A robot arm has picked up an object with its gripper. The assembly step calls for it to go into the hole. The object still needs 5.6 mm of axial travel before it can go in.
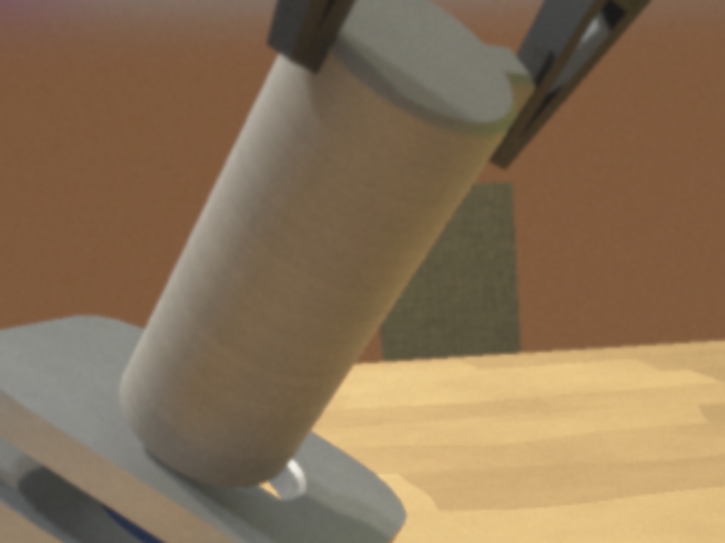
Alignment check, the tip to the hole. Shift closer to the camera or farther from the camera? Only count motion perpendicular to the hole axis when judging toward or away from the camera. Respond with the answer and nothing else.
Farther
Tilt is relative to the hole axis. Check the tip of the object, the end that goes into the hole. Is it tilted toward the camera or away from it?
Away from it
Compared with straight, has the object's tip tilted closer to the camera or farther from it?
Farther from the camera.
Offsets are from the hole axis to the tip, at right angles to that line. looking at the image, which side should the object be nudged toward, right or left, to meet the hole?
right
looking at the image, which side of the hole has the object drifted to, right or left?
left
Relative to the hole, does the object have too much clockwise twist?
Yes.
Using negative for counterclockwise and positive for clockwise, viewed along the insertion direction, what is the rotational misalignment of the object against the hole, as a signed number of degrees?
+29°
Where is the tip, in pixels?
(207, 419)
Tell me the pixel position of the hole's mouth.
(222, 445)
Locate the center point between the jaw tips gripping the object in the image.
(398, 114)
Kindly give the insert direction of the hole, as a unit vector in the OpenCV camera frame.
[-0.52, 0.80, 0.30]
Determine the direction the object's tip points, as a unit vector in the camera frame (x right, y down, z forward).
[-0.52, 0.58, 0.63]
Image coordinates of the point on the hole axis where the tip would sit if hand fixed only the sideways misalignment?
(237, 418)
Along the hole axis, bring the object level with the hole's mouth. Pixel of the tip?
(193, 447)
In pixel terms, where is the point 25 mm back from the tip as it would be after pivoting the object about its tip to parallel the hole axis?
(277, 291)
